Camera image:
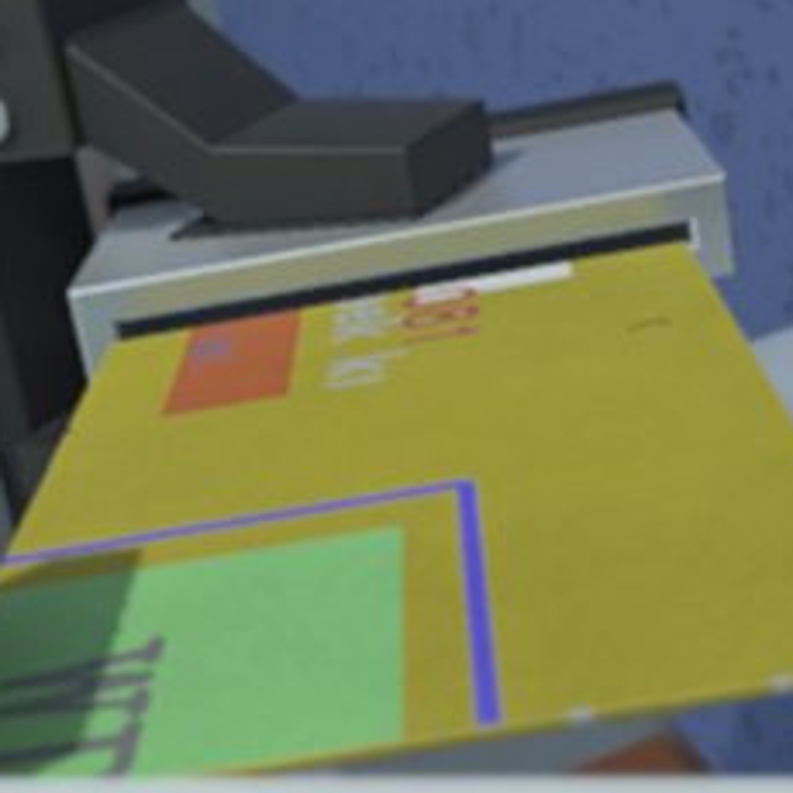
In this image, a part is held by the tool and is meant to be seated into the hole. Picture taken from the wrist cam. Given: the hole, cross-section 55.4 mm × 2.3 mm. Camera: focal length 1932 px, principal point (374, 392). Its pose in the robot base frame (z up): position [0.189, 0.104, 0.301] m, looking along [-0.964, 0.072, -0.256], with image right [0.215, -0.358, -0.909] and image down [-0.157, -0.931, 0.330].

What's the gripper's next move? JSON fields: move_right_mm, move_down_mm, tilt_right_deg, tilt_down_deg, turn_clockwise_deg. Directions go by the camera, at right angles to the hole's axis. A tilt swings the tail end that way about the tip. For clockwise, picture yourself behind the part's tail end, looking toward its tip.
{"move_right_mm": 0.6, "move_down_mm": 0.2, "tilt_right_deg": 0, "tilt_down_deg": 0, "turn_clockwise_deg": 0}
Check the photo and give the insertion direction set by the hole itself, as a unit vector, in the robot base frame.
[-0.87, 0.35, -0.35]
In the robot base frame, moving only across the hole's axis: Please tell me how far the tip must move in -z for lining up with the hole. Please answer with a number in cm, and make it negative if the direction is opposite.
+0.05
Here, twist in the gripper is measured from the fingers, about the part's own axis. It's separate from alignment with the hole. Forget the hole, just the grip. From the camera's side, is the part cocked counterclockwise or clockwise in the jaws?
counterclockwise
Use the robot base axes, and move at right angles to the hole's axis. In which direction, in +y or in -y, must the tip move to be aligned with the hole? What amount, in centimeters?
-y, 0.04 cm
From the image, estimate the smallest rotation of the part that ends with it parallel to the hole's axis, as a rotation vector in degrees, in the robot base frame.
[0, 0, 0]
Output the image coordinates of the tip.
(396, 297)
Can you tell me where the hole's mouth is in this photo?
(402, 284)
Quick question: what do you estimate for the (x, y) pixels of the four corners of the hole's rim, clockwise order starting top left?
(116, 323), (690, 221), (693, 245), (121, 346)
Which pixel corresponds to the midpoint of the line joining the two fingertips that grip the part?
(396, 568)
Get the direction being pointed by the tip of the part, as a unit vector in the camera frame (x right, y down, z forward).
[0.01, -0.31, 0.95]
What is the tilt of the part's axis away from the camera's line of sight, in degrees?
15°
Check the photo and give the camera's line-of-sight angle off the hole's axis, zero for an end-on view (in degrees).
15°
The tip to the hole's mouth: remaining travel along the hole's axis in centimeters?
Hard to tell from nearly end-on: probably 0.00 to 1.80 cm. A side view would help.
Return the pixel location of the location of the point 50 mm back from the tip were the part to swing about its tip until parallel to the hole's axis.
(397, 492)
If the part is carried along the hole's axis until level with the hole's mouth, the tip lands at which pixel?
(396, 282)
